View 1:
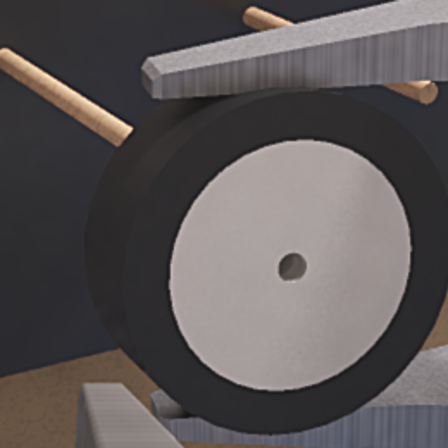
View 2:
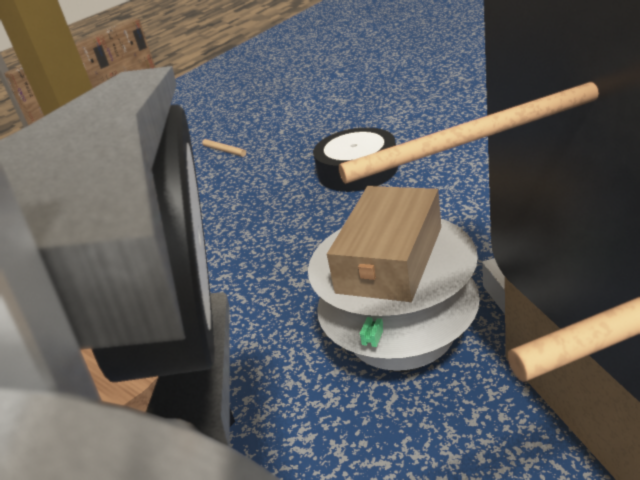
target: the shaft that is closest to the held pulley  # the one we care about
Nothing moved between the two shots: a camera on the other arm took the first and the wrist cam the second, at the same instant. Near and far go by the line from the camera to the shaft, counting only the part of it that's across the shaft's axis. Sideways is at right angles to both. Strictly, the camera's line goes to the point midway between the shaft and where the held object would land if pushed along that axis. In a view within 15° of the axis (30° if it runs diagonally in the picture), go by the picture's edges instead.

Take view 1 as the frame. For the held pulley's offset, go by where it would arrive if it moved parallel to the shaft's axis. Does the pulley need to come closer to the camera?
Yes.

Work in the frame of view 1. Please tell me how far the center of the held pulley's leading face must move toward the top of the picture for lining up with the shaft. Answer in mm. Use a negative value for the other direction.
2.7

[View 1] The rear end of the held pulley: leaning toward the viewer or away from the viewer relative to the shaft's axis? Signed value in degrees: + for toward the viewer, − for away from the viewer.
12

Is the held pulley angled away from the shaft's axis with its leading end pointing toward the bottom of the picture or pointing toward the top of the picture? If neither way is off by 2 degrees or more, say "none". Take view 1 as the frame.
none

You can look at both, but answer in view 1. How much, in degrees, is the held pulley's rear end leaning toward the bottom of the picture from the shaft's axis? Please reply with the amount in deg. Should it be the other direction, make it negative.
-2
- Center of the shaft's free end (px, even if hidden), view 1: [143, 150]
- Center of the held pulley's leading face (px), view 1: [239, 235]
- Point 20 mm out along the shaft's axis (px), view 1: [210, 193]
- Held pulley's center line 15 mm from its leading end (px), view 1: [286, 264]
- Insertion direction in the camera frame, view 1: [-0.37, -0.35, 0.86]
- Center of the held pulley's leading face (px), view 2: [199, 236]
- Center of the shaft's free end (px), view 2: [342, 173]
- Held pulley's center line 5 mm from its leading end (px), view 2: [171, 240]
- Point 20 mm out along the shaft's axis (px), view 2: [240, 207]
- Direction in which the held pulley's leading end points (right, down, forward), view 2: [0.98, -0.11, 0.14]
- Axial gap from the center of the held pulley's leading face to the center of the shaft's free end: 28.5 mm
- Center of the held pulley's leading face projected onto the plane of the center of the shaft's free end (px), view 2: [344, 188]
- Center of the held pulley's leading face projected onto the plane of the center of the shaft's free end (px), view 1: [141, 169]
